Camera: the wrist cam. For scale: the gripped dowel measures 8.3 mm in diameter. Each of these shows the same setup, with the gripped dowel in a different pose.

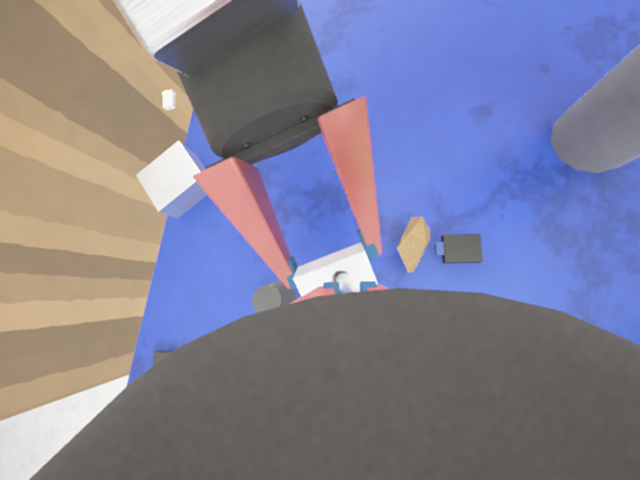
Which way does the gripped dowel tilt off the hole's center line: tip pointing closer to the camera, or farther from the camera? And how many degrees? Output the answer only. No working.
10 deg farther

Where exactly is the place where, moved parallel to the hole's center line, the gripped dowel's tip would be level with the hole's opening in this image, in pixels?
x=343, y=278

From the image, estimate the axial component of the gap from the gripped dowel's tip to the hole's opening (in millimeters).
3

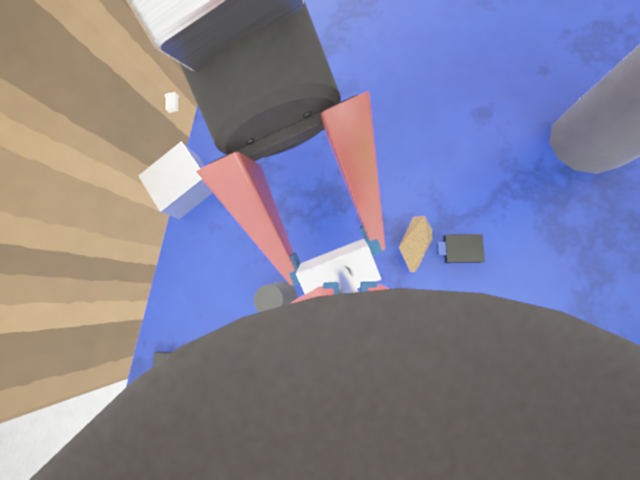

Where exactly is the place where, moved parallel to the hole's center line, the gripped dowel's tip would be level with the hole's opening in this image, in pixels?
x=340, y=271

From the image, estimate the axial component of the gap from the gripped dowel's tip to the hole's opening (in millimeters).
3
